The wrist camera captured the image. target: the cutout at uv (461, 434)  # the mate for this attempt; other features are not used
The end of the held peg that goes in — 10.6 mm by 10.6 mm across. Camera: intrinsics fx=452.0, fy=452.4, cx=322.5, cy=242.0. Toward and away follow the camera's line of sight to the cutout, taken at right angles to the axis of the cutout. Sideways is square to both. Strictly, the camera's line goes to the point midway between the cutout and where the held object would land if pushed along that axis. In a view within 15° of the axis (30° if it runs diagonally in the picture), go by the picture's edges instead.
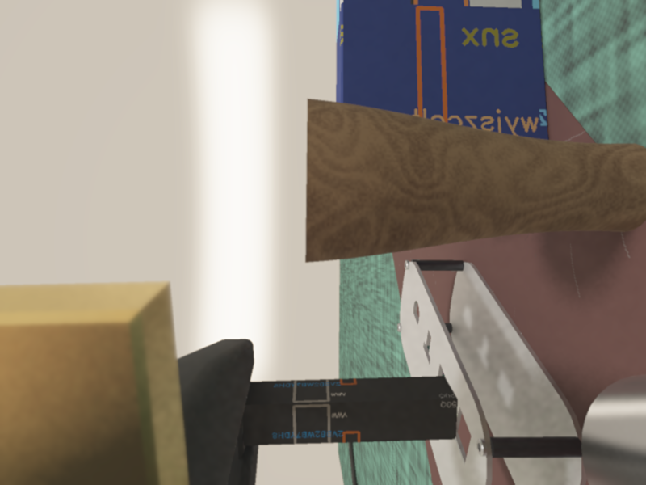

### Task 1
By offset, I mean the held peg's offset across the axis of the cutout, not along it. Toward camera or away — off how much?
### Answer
27.4 mm toward the camera.

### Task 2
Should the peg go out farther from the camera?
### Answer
Yes

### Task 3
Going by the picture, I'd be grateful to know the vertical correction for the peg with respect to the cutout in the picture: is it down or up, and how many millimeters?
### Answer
Down, 6.9 mm

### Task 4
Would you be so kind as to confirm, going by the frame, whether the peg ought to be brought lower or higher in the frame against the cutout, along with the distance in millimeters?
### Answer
Lower, 6.9 mm
